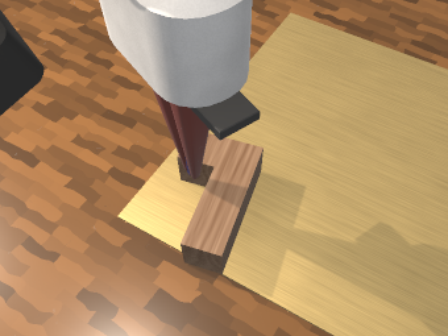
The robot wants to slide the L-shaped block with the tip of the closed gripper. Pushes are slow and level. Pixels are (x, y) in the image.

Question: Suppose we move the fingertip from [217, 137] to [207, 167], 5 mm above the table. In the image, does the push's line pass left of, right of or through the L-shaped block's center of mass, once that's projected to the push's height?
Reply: Left of it

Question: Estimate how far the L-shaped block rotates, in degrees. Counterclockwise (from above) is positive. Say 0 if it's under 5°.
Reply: 8
